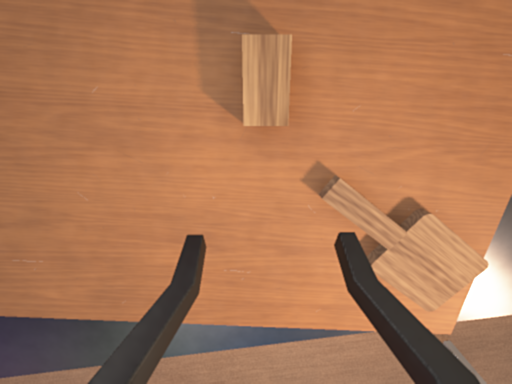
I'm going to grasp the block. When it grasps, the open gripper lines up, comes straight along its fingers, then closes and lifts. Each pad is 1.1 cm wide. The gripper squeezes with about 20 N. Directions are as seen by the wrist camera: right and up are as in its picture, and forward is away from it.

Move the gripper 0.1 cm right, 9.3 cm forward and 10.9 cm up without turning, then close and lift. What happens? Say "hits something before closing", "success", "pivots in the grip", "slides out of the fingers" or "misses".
success

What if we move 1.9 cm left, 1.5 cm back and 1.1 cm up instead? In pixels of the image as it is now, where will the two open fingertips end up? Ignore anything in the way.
[152, 223] and [303, 221]

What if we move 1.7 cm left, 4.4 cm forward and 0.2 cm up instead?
[193, 225] and [288, 223]

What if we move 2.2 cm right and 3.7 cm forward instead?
[251, 229] and [350, 227]

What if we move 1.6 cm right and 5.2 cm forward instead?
[243, 226] and [334, 224]
